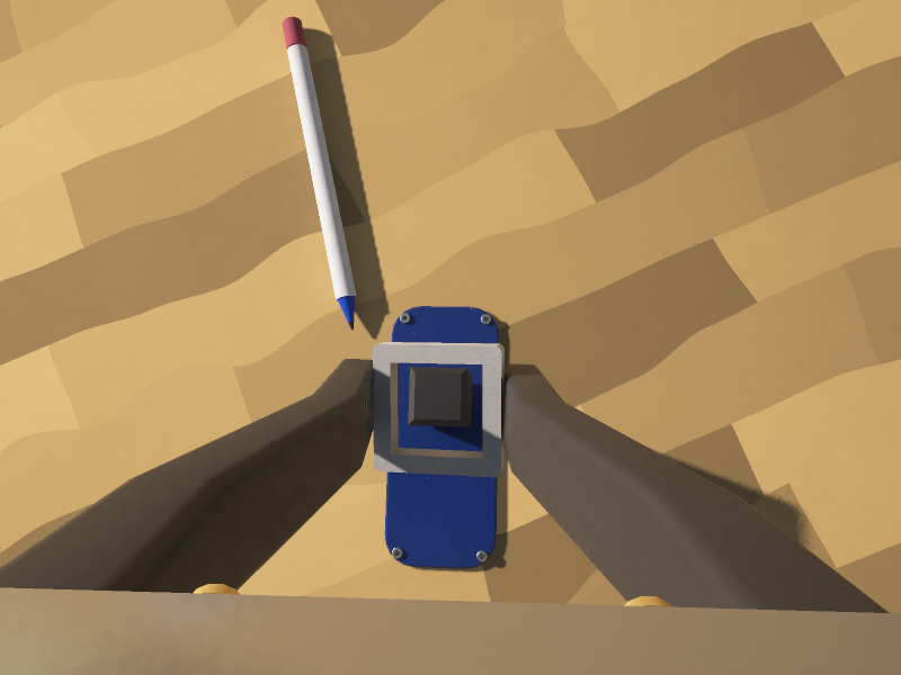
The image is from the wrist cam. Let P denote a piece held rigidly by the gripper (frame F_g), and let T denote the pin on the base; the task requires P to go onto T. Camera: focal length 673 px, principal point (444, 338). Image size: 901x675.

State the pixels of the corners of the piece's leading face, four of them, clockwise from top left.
(380, 341), (504, 343), (504, 470), (381, 463)
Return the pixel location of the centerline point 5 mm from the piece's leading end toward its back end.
(437, 409)
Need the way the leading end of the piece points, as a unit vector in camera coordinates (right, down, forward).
[0.19, -0.08, 0.98]
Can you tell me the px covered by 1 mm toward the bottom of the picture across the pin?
3.1
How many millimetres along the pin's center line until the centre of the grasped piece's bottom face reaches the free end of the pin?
Can't tell exactly when looking along the axis: about 50 to 72 mm. A side view would help.
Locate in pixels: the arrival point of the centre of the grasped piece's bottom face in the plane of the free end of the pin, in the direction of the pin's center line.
(454, 411)
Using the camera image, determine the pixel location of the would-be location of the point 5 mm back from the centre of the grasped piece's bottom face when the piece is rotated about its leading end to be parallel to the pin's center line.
(439, 404)
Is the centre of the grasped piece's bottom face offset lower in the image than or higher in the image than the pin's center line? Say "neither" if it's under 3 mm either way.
Lower
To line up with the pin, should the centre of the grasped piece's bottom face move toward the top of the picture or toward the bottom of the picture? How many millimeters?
4.7 mm up
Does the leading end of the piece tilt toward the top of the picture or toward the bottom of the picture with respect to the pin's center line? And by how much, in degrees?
12° up
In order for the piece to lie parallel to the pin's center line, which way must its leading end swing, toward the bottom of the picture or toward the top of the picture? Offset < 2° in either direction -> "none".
Down
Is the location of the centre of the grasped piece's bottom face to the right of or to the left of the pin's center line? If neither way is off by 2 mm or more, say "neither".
Right
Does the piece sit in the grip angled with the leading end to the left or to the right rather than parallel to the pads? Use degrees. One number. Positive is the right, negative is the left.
11
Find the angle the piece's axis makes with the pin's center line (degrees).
14
